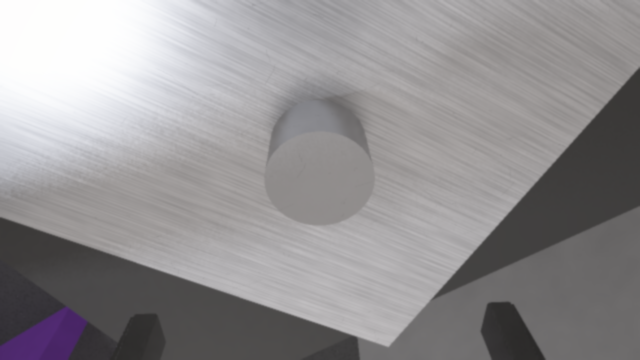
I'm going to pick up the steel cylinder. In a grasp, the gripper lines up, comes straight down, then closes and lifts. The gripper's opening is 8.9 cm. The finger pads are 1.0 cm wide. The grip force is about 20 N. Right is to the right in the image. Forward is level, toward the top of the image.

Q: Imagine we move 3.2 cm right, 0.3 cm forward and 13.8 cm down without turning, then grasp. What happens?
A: A finger hits the steel cylinder on the way in.
